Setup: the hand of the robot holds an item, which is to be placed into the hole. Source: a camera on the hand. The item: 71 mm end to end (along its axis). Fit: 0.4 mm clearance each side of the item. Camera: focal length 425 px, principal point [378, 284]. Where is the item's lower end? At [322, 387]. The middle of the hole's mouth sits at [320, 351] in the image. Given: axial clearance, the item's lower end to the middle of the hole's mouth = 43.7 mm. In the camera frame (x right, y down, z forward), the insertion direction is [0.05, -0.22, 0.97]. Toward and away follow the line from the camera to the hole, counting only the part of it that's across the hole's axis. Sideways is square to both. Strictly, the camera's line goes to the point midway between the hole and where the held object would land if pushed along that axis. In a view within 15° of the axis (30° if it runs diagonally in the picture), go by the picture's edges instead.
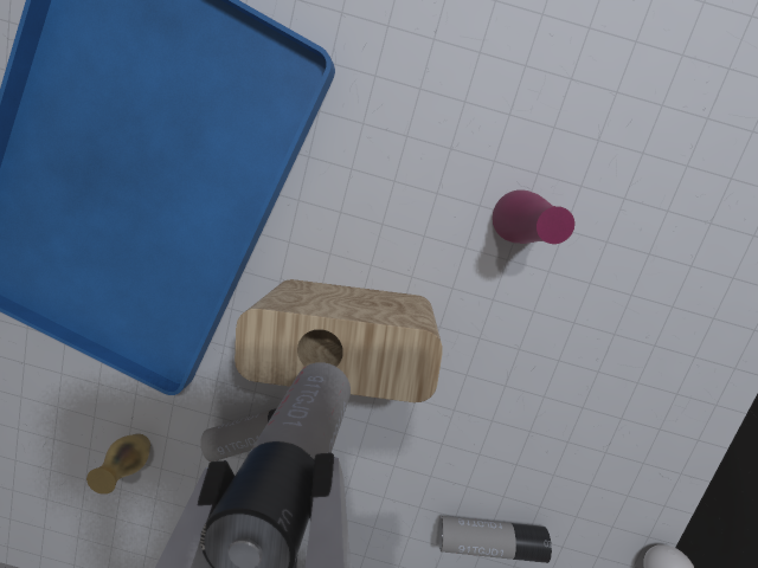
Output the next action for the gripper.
Swing the item's tail end 3° toward the viewer, pivoting on its tip. Shift the item 7 mm to the left and 7 mm away from the viewer. Then push it straight in.
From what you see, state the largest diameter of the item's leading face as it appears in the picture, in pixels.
56 px
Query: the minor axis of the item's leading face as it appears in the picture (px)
50 px
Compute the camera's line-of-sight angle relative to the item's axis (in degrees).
32°
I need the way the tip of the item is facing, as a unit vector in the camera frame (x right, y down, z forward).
[0.11, -0.26, 0.96]
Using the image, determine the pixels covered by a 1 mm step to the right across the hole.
2.1
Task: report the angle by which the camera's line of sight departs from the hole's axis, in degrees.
24°
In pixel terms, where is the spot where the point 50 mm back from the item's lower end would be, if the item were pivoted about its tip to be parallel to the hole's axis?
[287, 477]
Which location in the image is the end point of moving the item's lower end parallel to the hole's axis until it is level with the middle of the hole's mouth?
[339, 345]
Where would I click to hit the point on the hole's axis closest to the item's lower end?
[298, 395]
